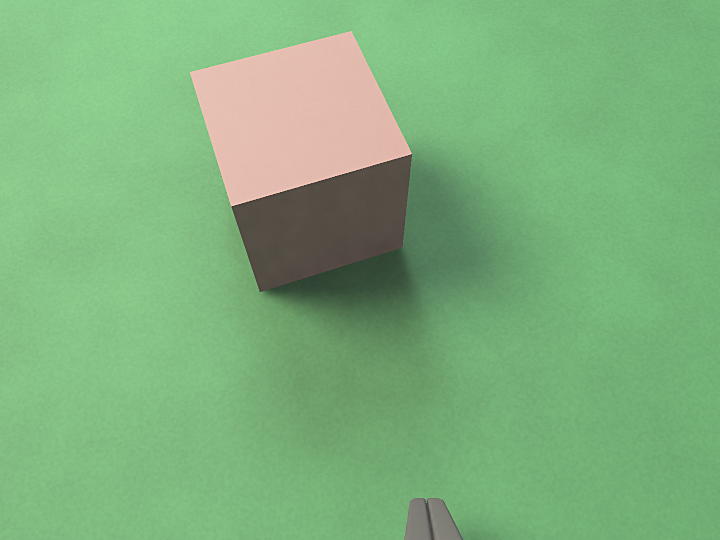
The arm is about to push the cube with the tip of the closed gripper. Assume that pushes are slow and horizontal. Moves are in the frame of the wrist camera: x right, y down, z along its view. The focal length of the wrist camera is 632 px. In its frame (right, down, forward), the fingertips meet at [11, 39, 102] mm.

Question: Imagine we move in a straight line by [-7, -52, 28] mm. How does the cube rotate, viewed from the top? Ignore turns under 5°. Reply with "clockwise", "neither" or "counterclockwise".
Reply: counterclockwise
